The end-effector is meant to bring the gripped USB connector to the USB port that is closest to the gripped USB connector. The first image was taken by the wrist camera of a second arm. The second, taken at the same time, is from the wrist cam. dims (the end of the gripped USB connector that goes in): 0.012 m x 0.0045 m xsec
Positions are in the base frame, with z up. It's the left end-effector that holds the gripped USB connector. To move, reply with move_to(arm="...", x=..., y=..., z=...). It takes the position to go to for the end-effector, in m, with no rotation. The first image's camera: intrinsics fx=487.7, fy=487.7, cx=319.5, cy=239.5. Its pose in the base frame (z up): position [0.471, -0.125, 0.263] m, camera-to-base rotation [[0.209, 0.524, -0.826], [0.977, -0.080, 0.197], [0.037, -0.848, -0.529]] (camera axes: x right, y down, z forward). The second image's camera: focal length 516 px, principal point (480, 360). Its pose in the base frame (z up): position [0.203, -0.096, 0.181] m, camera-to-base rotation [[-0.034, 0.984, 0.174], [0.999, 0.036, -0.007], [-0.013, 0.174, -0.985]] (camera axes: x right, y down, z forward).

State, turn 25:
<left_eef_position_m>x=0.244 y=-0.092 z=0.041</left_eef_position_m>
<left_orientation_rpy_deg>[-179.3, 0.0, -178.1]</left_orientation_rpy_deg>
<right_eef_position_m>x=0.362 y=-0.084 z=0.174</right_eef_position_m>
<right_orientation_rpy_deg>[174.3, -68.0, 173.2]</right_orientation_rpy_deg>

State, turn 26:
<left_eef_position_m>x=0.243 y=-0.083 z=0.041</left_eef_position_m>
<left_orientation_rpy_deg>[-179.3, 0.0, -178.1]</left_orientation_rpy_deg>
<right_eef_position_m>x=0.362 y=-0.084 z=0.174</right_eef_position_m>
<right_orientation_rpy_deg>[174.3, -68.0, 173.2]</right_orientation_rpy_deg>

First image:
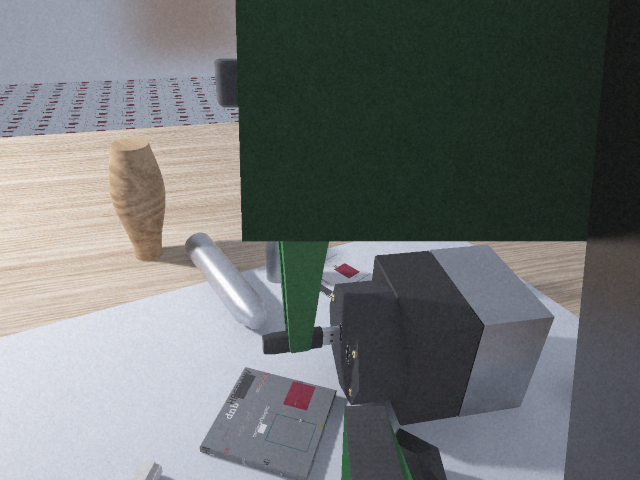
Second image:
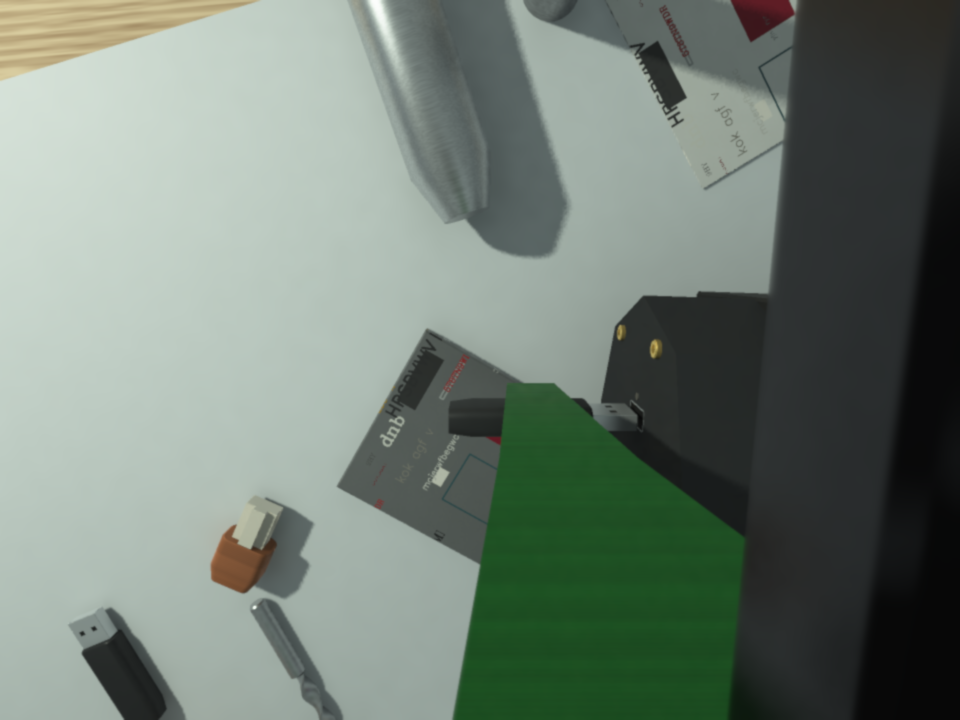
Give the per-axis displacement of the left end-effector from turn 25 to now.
x=-0.001 y=0.009 z=0.000

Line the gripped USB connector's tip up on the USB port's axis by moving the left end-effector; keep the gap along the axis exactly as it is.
move_to(arm="left", x=0.242, y=-0.083, z=0.042)

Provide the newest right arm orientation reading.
[174.3, -68.0, 173.2]
